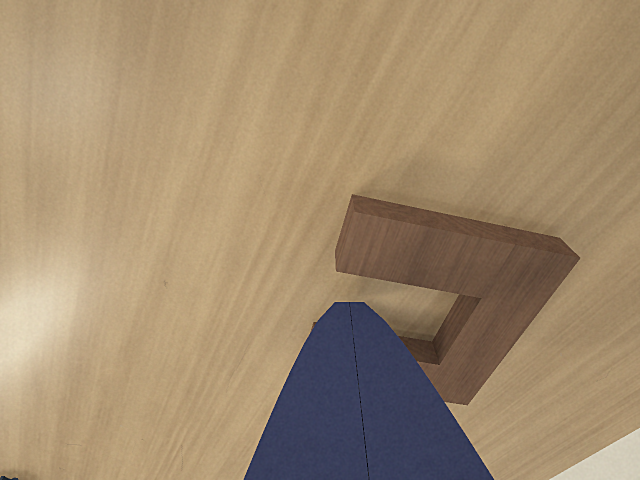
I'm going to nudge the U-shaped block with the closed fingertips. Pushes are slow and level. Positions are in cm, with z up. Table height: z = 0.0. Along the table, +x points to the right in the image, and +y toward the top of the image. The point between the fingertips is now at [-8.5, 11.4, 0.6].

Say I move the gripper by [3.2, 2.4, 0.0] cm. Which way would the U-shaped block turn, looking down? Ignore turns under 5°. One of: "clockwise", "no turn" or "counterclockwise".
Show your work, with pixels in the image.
The push goes from [348, 309] to [444, 257].
In the image, it goes mostly right.
The center of mass is at [431, 318].
The push's line passes above the center of mass.
Pushing right, above the center of mass, turns it clockwise.
Answer: clockwise

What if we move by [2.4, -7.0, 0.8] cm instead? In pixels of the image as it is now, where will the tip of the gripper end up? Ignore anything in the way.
[393, 431]
